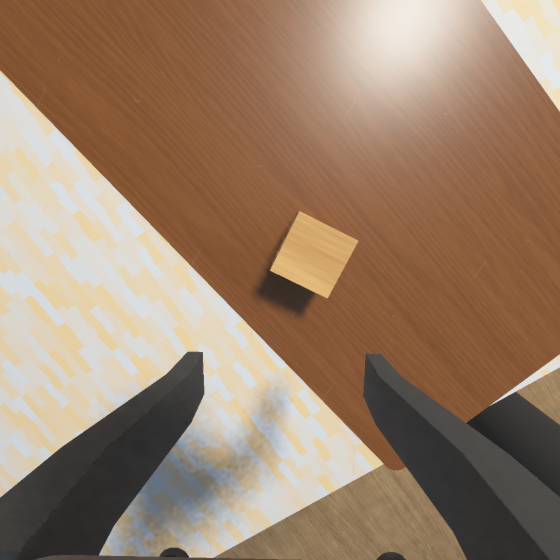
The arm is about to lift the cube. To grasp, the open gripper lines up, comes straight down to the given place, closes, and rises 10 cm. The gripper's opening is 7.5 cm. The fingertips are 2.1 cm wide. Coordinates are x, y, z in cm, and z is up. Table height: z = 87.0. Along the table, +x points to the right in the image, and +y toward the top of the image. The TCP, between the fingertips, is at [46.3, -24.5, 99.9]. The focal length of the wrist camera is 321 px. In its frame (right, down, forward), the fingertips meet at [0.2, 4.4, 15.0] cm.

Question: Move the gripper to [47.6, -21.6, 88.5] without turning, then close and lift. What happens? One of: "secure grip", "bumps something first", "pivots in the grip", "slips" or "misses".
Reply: secure grip

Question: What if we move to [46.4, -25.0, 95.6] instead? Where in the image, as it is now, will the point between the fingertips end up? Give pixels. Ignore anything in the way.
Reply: [285, 347]

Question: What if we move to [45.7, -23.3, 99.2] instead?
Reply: [272, 343]
